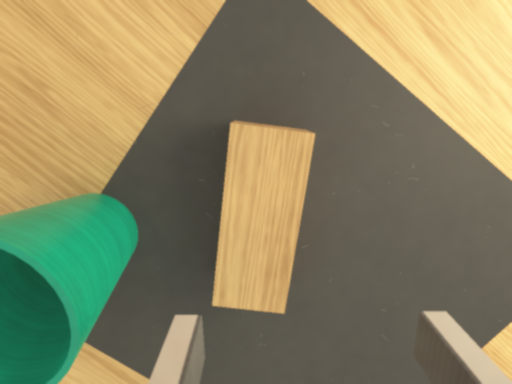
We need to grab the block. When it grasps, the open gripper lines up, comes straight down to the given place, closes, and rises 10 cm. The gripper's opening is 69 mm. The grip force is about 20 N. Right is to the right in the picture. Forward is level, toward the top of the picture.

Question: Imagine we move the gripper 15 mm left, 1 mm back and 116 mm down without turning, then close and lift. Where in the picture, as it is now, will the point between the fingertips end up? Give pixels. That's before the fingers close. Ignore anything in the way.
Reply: (260, 217)

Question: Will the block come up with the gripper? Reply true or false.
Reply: true

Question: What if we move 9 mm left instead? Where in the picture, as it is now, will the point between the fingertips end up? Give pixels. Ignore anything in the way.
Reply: (281, 335)

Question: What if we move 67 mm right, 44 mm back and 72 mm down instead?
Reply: (399, 311)

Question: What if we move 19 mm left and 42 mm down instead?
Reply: (252, 270)

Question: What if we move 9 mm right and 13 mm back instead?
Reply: (333, 367)
